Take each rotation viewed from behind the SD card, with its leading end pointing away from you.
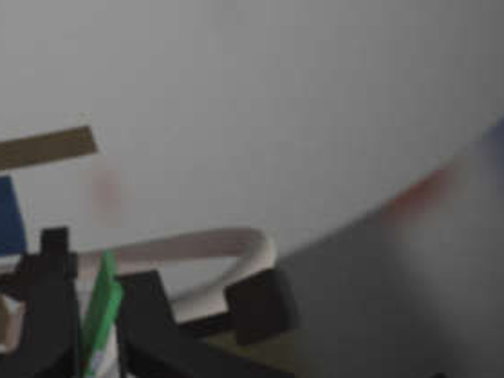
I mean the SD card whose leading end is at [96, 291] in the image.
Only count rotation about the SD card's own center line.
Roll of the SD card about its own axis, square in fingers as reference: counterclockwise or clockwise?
Clockwise
